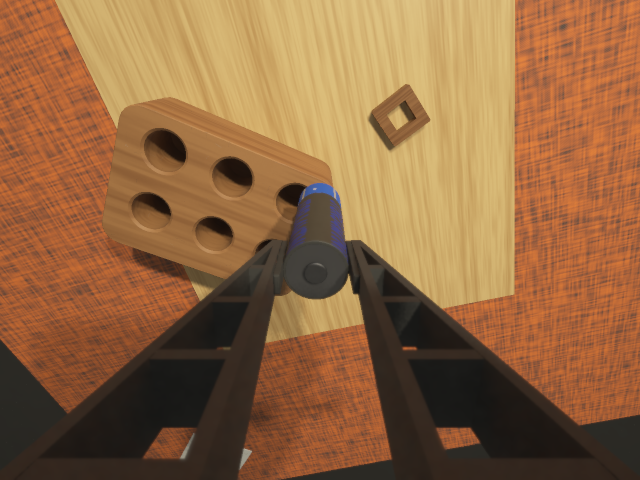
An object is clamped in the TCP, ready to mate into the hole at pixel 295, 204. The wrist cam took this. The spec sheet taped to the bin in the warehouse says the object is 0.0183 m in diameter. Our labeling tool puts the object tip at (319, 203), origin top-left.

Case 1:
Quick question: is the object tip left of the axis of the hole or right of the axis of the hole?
Right

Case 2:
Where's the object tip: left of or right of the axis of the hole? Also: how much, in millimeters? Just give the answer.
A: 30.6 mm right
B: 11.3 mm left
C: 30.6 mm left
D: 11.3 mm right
D

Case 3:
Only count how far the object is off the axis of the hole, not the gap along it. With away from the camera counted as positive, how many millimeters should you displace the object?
5.8 mm

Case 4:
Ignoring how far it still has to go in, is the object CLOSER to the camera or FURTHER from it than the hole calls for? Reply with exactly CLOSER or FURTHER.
CLOSER

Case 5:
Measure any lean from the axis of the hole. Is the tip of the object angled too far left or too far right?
Too far right

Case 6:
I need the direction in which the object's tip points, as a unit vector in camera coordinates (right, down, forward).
[0.03, -0.39, 0.92]

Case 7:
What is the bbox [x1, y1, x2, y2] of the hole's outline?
[275, 185, 314, 222]

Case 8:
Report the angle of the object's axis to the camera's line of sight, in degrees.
16.8 deg

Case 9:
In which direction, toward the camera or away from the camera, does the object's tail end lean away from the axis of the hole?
Toward

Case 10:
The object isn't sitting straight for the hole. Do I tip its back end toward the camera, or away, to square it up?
Away

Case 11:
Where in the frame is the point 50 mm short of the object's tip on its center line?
(317, 249)

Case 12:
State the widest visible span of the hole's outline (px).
39 px

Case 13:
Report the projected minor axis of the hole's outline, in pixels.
37 px

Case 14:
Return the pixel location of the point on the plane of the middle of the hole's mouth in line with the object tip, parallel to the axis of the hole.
(319, 194)
